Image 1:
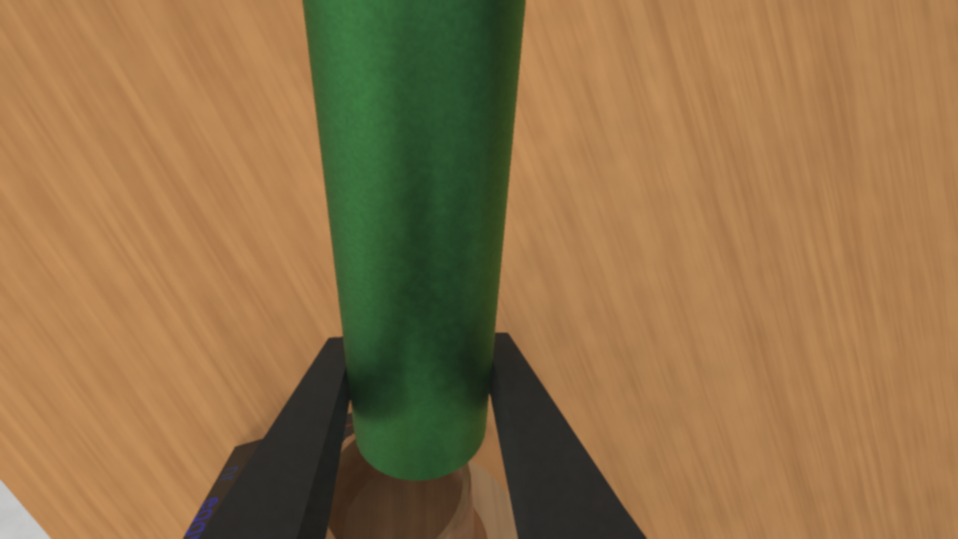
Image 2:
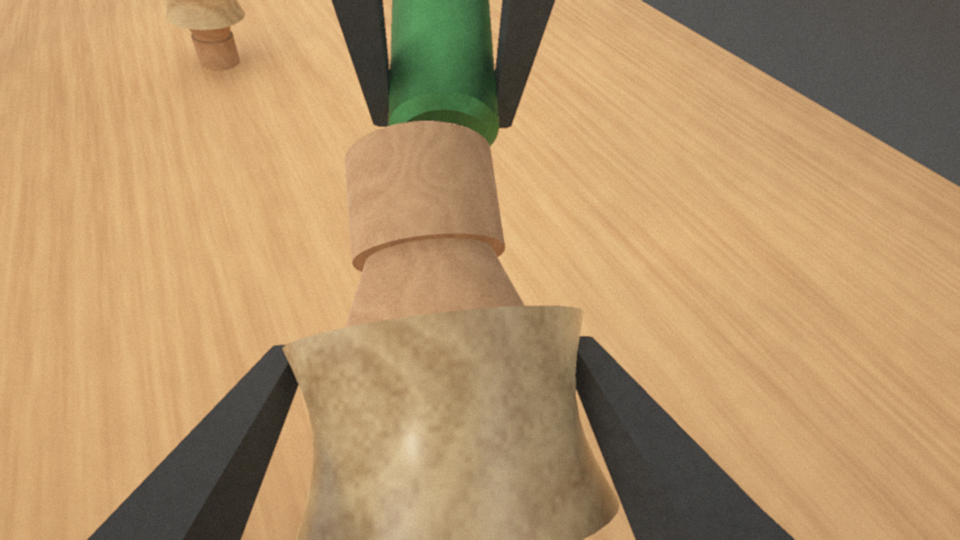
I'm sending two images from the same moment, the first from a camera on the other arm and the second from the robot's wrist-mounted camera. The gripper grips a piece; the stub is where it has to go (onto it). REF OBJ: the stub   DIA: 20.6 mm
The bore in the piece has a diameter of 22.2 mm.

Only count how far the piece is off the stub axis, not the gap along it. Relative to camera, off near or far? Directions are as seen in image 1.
Near
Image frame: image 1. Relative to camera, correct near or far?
Far
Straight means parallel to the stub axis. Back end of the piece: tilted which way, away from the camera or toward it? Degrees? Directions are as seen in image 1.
Away from the camera, 8°
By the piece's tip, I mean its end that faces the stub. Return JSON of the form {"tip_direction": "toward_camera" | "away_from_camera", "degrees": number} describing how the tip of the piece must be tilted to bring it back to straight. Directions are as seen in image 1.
{"tip_direction": "away_from_camera", "degrees": 8}
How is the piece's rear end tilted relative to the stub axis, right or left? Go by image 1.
Right
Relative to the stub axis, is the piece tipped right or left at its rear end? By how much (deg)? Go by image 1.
Right, 6°
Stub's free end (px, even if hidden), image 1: (421, 430)
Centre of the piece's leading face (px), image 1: (393, 483)
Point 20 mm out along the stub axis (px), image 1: (422, 504)
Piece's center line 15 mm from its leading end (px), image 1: (405, 523)
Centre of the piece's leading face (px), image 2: (419, 159)
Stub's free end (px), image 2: (444, 140)
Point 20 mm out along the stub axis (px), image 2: (446, 237)
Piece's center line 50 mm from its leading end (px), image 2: (453, 467)
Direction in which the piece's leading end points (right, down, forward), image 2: [-0.13, -0.97, 0.22]
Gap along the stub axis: 7.2 mm
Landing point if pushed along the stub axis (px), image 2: (419, 125)
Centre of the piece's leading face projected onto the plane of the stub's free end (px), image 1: (392, 453)
